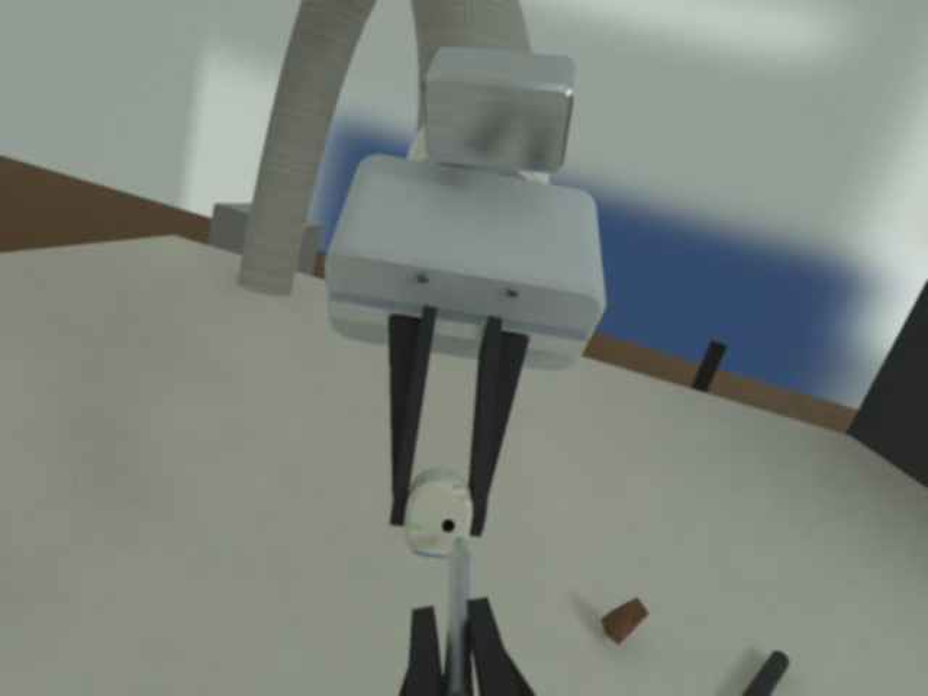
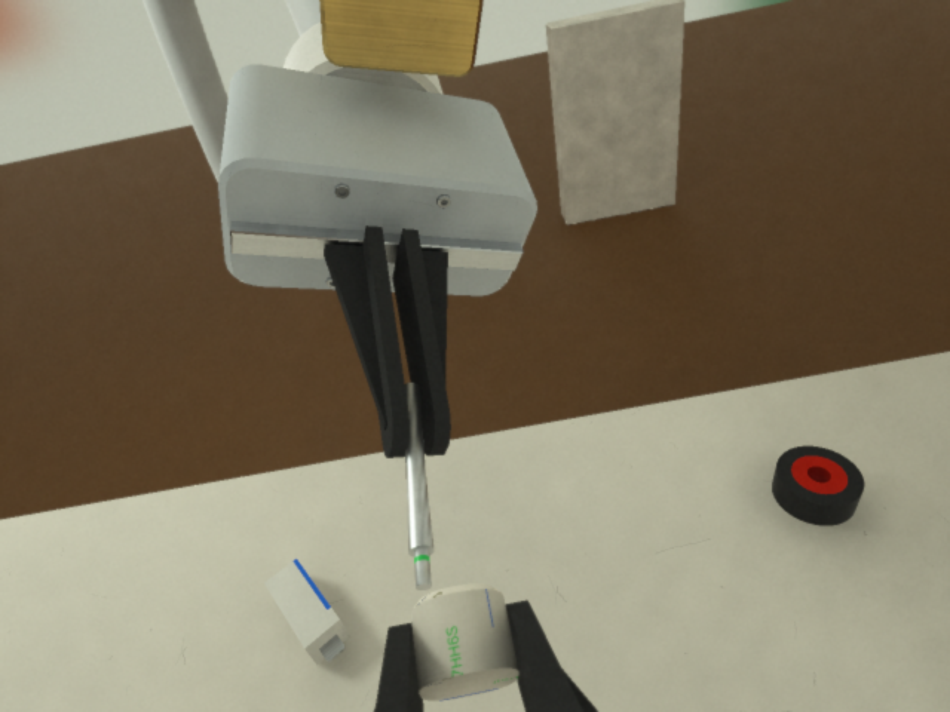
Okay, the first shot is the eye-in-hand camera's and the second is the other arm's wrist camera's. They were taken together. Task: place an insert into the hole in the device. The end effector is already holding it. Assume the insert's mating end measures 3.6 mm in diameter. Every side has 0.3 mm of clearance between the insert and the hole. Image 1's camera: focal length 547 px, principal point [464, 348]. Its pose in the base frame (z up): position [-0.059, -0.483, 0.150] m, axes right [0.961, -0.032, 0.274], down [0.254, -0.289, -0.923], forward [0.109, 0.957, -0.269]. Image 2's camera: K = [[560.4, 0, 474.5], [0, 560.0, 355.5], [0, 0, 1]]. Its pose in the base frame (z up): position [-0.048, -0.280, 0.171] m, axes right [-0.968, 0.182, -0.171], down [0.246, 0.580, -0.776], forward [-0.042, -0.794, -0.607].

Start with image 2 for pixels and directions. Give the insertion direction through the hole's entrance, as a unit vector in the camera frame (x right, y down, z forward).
[0.18, 0.76, -0.63]
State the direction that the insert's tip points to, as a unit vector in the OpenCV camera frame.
[0.13, 0.70, -0.70]
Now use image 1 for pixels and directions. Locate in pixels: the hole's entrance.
[448, 525]
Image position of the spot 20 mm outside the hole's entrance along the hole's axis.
[450, 555]
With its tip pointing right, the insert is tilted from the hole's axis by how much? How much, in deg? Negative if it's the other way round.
4
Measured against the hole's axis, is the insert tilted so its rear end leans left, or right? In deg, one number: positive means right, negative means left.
-4
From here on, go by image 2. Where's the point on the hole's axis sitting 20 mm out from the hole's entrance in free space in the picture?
[431, 516]
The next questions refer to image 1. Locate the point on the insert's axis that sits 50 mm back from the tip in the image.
[458, 669]
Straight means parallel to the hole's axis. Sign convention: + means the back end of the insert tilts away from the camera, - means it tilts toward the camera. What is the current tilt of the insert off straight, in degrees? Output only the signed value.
+4
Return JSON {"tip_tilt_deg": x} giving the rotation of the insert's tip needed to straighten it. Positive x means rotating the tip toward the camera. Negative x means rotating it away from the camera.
{"tip_tilt_deg": -4}
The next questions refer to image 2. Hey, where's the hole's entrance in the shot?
[443, 604]
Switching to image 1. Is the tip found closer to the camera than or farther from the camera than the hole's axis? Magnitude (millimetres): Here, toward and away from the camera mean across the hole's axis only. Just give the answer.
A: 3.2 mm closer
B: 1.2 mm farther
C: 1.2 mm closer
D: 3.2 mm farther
D
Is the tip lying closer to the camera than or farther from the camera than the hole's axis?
farther
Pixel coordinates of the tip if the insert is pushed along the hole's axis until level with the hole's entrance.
[459, 535]
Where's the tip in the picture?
[460, 542]
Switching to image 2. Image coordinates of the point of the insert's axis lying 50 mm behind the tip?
[412, 413]
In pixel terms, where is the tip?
[423, 587]
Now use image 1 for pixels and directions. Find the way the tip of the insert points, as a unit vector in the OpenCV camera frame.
[0.00, -0.14, 0.99]
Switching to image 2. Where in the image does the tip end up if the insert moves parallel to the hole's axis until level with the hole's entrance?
[426, 611]
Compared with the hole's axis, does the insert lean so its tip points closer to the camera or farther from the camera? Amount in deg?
closer, 5°
